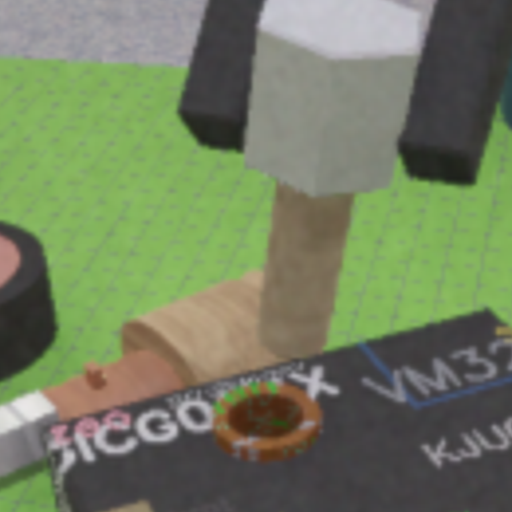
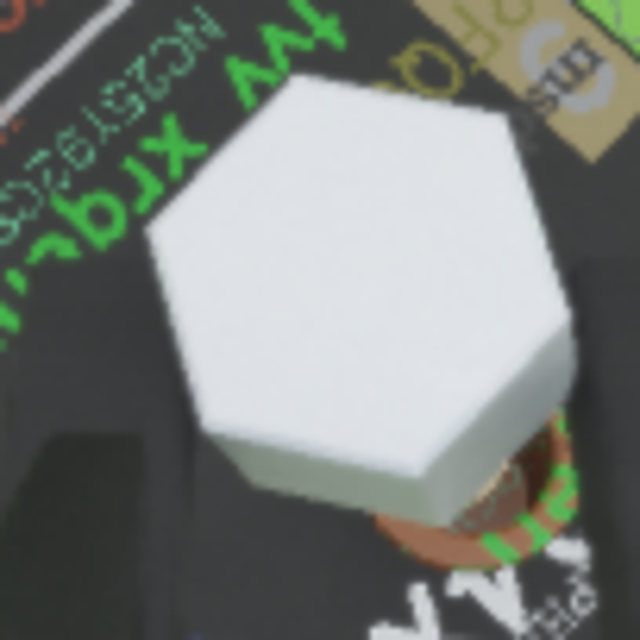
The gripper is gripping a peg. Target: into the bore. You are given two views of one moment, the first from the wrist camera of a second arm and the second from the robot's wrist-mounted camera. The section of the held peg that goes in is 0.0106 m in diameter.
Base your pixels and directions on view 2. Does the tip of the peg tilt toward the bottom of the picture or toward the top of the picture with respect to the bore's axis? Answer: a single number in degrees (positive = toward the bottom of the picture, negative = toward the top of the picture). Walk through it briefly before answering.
Tip at (433, 440)
30 mm back along its center line: (386, 340)
If it were straight, that would be at (467, 334)
The difference has a component of 4.7 px toward the bottom of the picture
At about 17.71 px/mm, that's 4.7 / 17.71 = 0.3 mm
Its tail end leans asin(0.3 / 30) = 1° that way, so its tip points toward the top of the picture
So: -1
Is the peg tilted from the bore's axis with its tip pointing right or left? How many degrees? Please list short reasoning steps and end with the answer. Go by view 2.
Tip at (433, 440)
30 mm back along its center line: (386, 340)
If it were straight, that would be at (467, 334)
The difference has a component of 80.3 px left
At about 18.21 px/mm, that's 80.3 / 18.21 = 4.4 mm
Its tail end leans asin(4.4 / 30) = 8° that way, so its tip points right
So: Right, 8°
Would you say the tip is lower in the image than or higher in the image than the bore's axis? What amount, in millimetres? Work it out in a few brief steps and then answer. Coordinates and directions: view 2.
Tip at (433, 440), bore at (472, 449)
Gap along the axis ≈ 12.5 mm
Pushed straight in, it lands at (422, 474)
Its miss has a component of 24.5 px toward the bottom of the picture
Scale that way ≈ 13.76 px/mm
Offset = 24.5 / 13.76 = 1.8 mm
So: Lower, 1.8 mm
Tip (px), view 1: (290, 343)
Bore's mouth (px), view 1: (265, 414)
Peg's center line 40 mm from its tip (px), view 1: (334, 67)
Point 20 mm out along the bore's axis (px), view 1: (262, 299)
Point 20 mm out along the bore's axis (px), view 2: (496, 390)
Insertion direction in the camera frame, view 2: [0.00, 0.26, 0.97]
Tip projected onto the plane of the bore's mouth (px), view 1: (291, 412)
